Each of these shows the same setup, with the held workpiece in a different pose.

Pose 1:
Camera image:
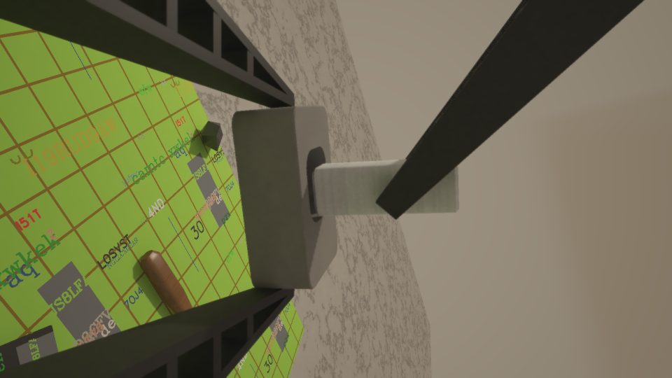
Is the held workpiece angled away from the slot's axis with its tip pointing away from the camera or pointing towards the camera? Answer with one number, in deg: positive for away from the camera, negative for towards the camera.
0.1
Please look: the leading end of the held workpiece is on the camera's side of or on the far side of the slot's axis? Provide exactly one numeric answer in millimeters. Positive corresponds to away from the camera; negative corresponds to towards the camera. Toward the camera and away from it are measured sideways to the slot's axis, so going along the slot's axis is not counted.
0.2
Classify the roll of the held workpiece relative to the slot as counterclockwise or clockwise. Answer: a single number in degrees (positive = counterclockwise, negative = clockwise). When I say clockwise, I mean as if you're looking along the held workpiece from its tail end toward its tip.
0.0
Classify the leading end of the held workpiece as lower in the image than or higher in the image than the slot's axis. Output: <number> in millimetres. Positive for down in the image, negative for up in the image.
1.9
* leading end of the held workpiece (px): (319, 189)
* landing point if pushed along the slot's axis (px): (318, 189)

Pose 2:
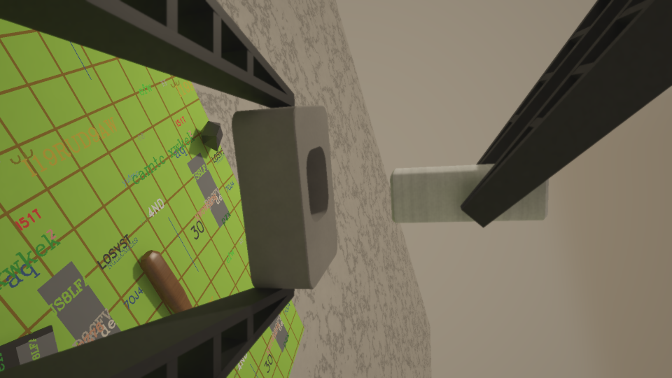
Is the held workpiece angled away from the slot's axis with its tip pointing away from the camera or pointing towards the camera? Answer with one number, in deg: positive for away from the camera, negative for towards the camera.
-1.2
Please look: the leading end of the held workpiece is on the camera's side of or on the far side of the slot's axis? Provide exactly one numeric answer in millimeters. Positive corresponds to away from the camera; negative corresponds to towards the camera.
0.6
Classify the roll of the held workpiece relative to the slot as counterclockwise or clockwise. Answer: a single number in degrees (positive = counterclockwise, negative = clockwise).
0.0
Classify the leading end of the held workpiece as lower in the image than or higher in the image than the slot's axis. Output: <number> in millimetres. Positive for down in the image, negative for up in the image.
4.6
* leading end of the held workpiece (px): (392, 195)
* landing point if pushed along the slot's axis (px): (319, 197)

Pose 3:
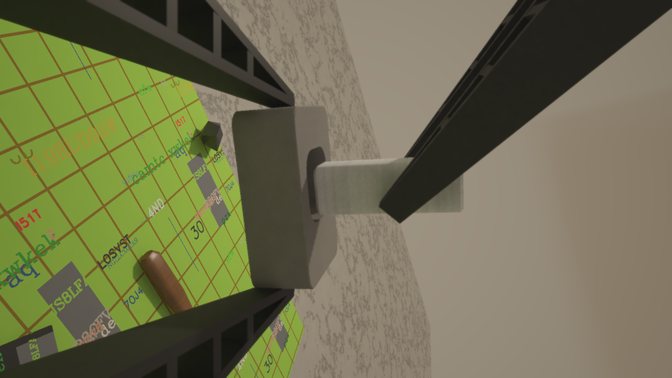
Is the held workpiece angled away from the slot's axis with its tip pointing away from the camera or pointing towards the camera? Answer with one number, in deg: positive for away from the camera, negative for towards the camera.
0.1
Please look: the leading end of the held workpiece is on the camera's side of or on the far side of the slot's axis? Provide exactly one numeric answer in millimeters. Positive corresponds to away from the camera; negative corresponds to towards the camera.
-2.2
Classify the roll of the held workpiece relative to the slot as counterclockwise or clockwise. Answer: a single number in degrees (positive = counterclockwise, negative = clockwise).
0.0
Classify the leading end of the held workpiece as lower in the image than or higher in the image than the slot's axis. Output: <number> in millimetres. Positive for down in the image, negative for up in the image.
1.4
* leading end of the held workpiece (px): (320, 187)
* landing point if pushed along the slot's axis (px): (316, 187)

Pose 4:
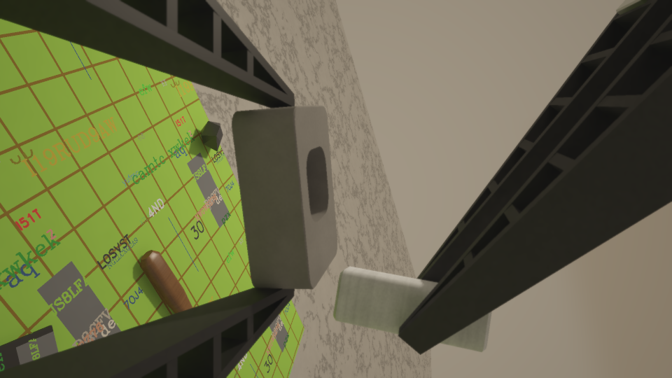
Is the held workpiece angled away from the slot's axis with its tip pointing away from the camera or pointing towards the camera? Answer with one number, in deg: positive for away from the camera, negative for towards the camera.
-2.3
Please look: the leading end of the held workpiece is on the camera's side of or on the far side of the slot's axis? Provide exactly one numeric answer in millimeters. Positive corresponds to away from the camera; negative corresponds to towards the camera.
-1.4
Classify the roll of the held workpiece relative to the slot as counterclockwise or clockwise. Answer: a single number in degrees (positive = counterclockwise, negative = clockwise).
-16.4
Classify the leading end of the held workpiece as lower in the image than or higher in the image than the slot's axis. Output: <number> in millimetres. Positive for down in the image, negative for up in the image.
34.8
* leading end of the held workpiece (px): (340, 291)
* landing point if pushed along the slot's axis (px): (317, 291)

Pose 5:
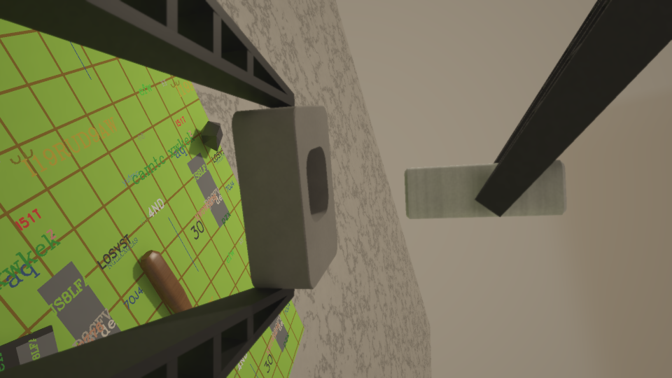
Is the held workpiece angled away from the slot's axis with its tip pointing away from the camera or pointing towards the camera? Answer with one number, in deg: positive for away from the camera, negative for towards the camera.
-0.2
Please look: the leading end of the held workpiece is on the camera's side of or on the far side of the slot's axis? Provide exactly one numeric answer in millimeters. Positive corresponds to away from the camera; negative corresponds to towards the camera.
0.6
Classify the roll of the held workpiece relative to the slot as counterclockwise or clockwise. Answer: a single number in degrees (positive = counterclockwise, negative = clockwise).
-12.1
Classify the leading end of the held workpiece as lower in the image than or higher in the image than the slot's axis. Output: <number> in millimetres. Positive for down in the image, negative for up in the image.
4.2
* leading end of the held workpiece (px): (406, 193)
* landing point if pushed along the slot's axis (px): (319, 196)

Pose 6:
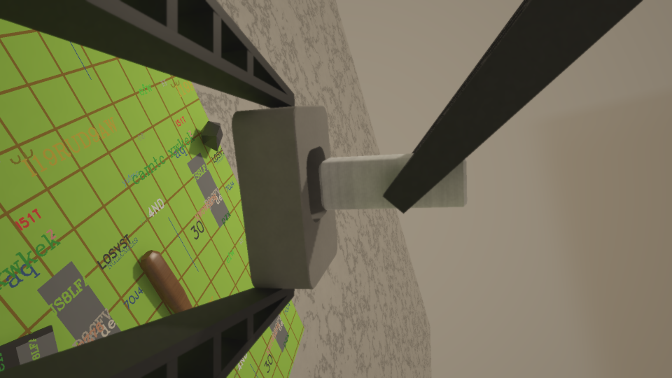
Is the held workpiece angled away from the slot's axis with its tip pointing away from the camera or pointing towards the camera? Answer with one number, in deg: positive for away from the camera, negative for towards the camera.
0.0
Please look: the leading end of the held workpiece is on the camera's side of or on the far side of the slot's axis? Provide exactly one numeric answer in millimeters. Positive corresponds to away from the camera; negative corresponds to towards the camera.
0.0
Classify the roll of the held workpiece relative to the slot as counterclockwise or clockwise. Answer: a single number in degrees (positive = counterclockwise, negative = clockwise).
0.0
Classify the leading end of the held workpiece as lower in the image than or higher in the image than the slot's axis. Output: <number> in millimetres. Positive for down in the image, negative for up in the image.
0.0
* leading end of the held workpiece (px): (325, 183)
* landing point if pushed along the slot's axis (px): (318, 183)

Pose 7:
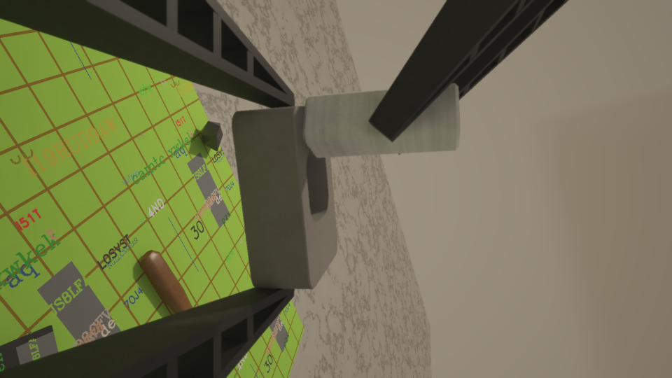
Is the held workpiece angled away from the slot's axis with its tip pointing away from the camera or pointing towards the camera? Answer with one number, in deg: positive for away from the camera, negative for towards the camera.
0.0
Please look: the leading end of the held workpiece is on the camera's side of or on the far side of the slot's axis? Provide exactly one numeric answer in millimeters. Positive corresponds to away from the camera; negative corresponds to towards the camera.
-7.1
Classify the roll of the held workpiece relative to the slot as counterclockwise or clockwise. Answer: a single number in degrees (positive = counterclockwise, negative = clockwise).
-30.5
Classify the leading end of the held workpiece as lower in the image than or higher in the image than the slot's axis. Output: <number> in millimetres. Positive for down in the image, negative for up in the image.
-17.8
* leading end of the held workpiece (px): (310, 127)
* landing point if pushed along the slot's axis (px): (308, 128)

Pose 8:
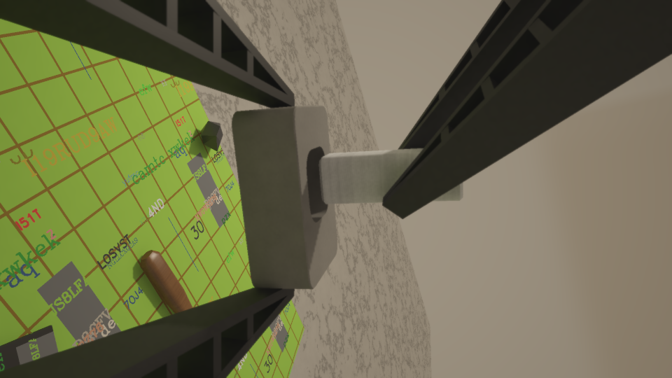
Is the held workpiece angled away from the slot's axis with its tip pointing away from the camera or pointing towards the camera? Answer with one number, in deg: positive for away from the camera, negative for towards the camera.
0.0
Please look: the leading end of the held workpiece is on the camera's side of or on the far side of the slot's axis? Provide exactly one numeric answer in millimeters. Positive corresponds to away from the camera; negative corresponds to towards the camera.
3.3
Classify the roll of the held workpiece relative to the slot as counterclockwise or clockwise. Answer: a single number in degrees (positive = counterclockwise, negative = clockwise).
0.0
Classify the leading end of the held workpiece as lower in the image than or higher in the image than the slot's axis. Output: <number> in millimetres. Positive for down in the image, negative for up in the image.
-1.7
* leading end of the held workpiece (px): (325, 178)
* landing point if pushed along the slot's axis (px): (320, 178)
